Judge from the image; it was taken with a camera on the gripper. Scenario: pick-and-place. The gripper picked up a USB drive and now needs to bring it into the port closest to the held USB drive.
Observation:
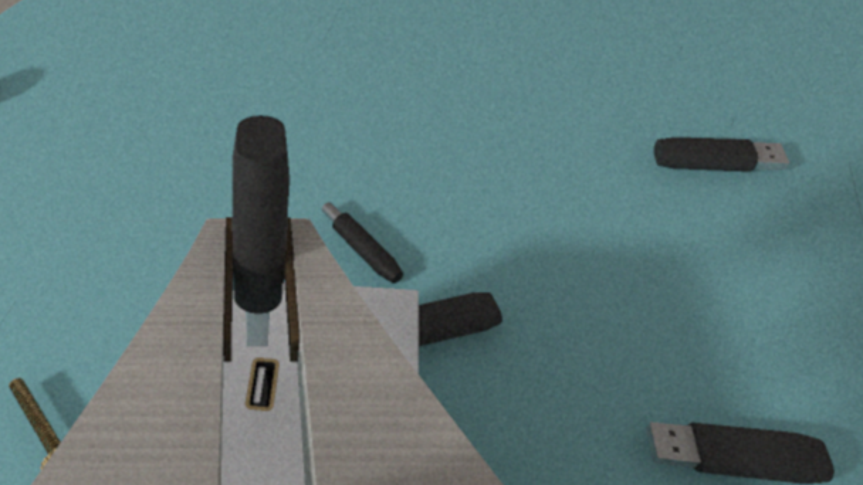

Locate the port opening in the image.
[262, 383]
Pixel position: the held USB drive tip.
[256, 324]
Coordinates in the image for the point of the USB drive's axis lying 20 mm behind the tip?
[258, 257]
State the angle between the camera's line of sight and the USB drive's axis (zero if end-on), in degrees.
40
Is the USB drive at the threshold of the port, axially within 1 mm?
No
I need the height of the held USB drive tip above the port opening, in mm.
33.0
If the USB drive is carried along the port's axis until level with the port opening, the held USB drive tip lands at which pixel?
[269, 395]
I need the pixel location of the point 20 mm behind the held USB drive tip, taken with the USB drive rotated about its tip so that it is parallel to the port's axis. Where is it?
[246, 267]
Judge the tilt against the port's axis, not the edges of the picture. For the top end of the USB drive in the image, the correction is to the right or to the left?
left
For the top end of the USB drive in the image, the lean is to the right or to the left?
right
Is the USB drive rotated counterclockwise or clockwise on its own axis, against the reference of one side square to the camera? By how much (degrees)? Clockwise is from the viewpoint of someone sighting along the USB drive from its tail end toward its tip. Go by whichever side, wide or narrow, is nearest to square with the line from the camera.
2 degrees counterclockwise
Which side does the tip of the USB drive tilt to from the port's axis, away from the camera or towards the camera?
Towards
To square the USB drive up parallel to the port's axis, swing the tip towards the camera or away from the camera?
Away
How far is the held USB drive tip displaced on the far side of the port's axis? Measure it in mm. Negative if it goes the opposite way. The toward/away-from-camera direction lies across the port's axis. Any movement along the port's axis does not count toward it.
-3.7
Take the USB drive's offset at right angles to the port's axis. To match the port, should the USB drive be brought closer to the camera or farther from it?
Farther
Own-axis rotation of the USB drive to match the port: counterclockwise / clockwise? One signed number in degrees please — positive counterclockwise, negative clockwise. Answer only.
-10
